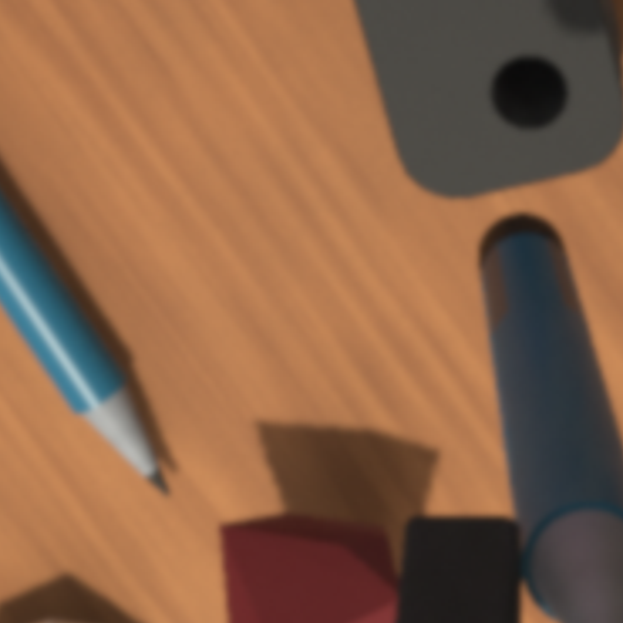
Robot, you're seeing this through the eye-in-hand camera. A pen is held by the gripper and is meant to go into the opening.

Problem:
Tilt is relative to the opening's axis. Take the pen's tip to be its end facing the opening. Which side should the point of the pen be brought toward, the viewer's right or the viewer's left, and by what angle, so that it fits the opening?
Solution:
The viewer's right, 4.4°

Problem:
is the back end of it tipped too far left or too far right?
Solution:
right

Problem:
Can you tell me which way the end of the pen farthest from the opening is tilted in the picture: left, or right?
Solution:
Right

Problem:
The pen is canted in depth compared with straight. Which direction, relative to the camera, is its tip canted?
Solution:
Away from the camera

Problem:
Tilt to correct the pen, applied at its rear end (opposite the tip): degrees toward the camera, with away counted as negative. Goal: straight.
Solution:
-5.8°

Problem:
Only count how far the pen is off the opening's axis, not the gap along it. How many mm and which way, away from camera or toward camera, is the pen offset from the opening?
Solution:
4.4 mm away from the camera.

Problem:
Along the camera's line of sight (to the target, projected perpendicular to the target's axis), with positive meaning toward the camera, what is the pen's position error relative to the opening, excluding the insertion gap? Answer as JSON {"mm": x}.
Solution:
{"mm": -4.4}
